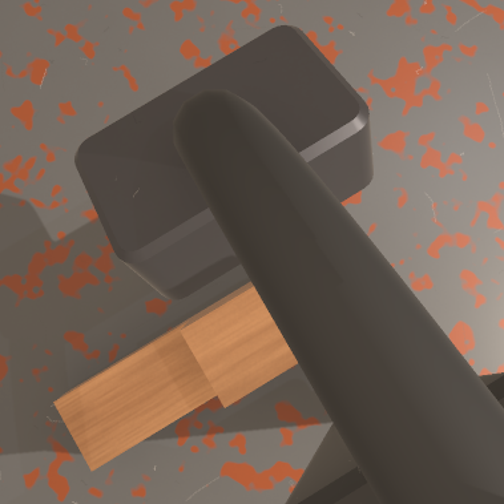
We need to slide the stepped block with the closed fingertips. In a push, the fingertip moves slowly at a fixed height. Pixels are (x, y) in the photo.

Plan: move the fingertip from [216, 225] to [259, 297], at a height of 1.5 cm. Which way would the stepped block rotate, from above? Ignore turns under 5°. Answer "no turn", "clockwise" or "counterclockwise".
clockwise
